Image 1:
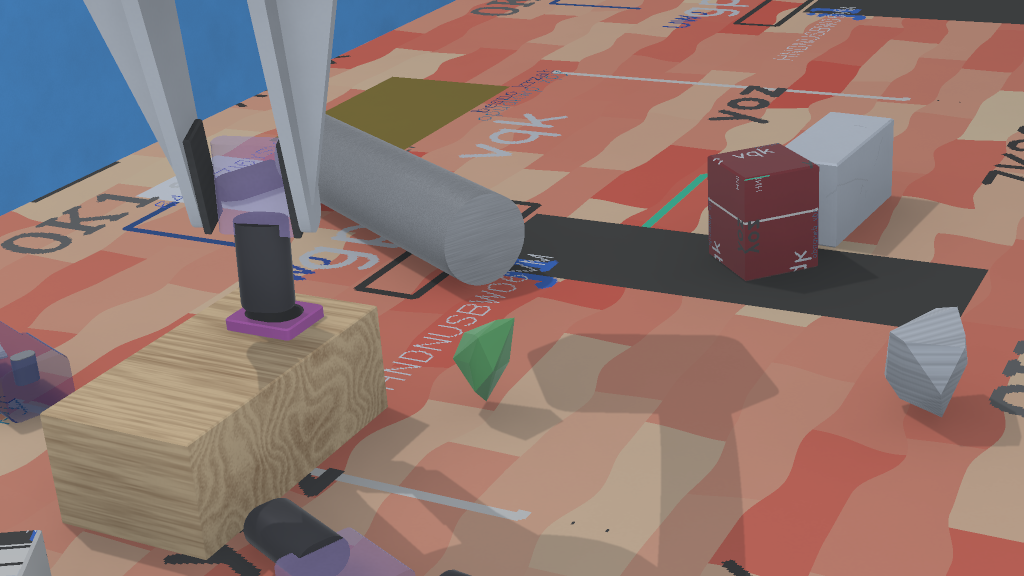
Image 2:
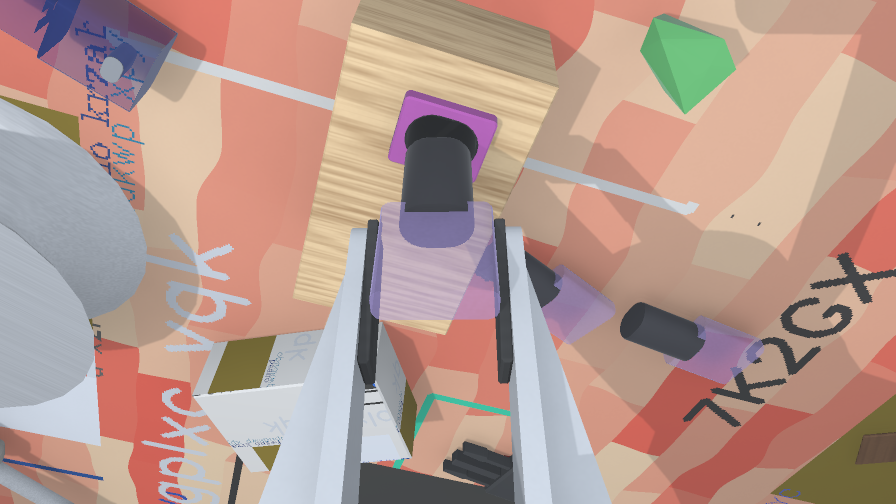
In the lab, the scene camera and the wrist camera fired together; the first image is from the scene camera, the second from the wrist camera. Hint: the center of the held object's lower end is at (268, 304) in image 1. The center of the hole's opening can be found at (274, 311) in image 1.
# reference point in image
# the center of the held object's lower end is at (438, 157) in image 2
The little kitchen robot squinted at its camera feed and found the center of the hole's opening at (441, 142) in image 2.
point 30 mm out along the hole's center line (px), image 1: (258, 198)
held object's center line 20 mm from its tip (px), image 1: (261, 229)
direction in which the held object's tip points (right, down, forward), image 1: [0.02, 0.91, 0.40]
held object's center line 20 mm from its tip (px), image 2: (436, 217)
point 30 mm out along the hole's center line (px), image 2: (431, 235)
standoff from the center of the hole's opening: 3 mm
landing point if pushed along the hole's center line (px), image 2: (438, 150)
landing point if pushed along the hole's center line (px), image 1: (269, 314)
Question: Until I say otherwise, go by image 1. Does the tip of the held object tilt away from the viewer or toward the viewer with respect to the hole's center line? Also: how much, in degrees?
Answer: away, 1 degree
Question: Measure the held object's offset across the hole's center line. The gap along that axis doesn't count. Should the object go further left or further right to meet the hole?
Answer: right
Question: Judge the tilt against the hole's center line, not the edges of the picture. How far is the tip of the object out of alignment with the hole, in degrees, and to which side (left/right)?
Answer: 2 degrees, left
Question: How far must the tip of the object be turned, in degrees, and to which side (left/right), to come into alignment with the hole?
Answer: 2 degrees, right
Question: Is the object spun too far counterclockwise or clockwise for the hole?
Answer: Counterclockwise
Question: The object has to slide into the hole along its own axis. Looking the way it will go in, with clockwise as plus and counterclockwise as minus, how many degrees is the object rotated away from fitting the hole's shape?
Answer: -18°
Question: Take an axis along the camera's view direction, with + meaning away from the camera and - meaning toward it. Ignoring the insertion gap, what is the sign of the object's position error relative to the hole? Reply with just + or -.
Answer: -
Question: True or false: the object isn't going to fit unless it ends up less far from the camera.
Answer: False
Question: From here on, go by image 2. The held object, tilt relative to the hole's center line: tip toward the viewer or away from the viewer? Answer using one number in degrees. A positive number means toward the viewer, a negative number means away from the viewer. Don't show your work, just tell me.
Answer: 0
